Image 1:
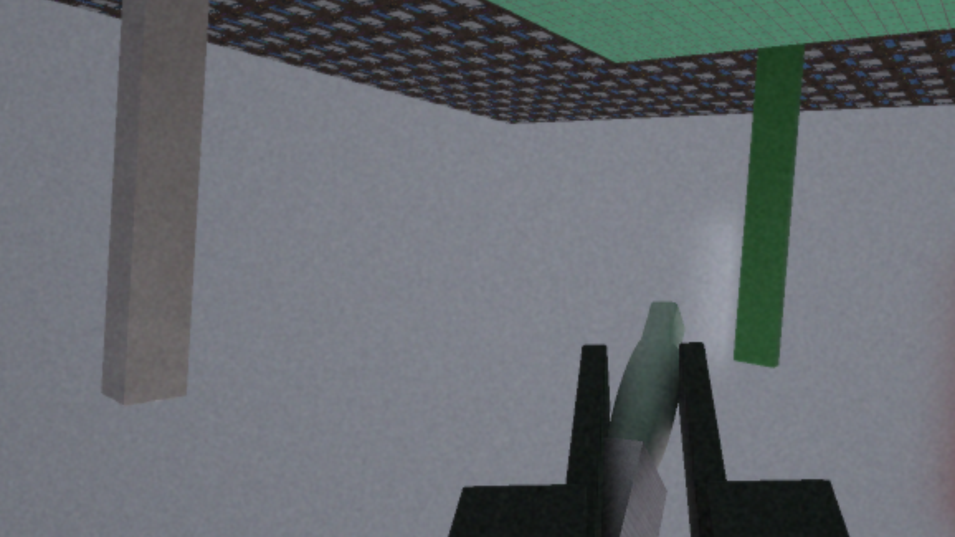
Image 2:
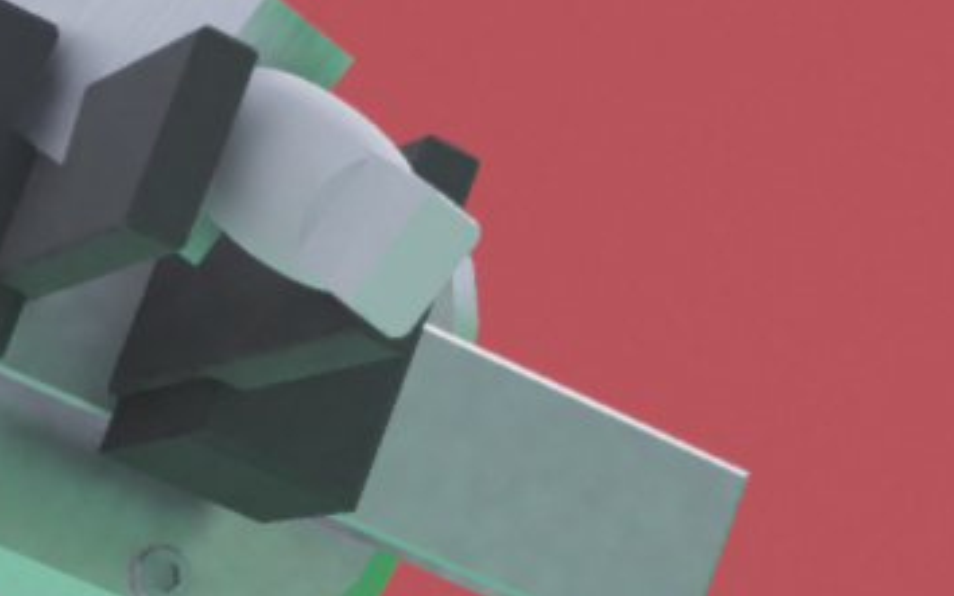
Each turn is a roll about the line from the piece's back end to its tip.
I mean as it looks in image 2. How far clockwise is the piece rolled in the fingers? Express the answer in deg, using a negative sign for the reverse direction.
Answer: 13
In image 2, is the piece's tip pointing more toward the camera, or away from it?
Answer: Toward
